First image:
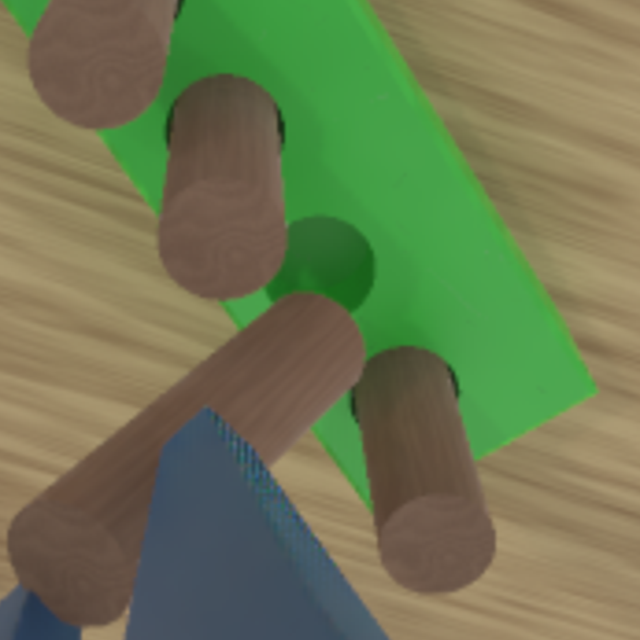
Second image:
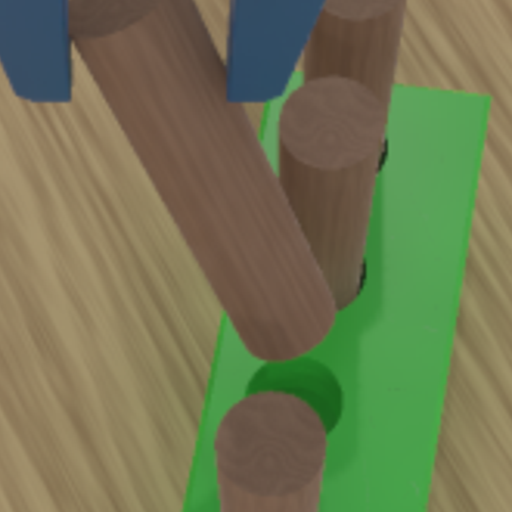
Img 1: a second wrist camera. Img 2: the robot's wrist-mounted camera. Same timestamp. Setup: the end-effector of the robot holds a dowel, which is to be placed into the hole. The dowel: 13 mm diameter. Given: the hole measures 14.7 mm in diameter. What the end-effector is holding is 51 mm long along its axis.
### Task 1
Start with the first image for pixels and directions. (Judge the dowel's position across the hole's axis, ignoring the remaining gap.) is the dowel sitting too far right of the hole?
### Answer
no

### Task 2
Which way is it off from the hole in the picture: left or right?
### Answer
Left

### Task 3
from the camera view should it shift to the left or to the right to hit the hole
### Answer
to the right

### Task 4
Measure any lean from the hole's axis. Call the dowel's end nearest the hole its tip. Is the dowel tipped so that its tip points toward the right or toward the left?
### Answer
Its tip points toward the right.
